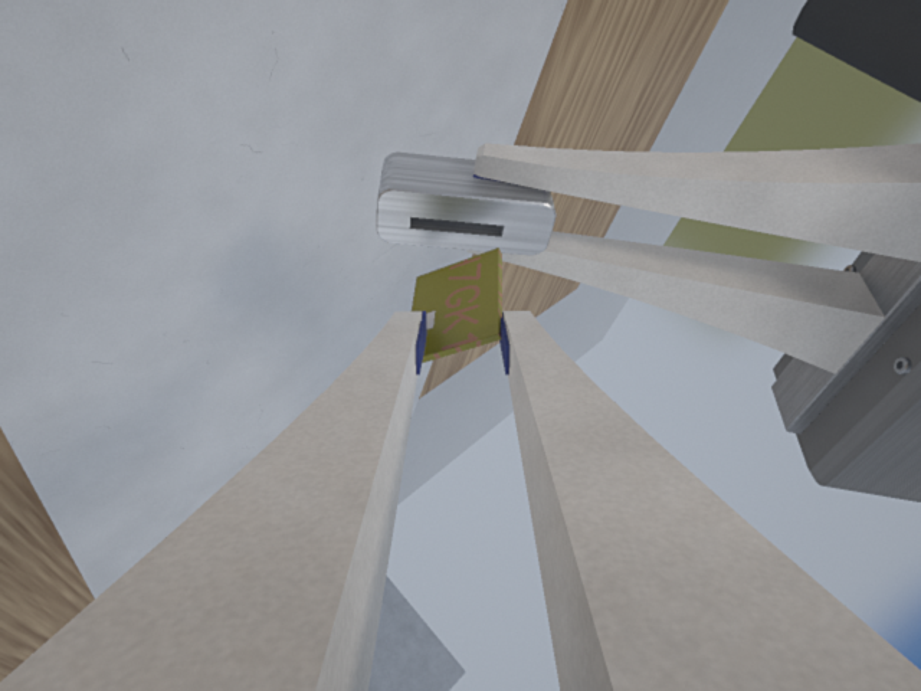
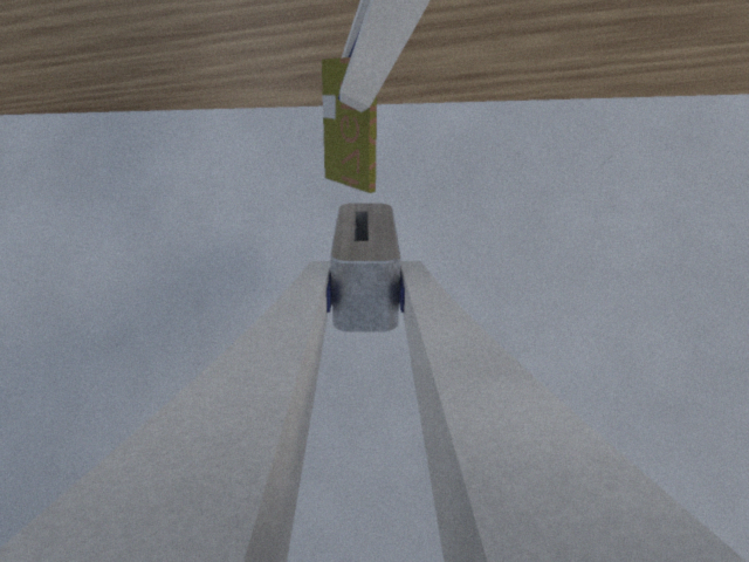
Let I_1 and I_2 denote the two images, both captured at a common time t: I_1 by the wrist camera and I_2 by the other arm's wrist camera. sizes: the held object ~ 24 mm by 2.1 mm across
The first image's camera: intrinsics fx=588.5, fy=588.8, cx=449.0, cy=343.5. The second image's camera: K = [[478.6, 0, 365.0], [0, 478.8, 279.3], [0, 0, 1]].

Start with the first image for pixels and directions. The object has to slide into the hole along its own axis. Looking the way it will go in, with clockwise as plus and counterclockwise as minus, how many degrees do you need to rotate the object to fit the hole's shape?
+33°

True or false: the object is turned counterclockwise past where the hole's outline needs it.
True

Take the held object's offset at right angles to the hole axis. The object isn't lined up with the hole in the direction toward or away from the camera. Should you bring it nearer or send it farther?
Nearer

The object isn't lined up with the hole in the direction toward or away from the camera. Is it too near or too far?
Too far

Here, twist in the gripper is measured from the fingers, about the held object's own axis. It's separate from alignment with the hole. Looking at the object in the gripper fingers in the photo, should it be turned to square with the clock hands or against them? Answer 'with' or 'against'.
with

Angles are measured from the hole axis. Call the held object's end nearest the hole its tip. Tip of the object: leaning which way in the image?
Right

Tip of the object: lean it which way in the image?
Left
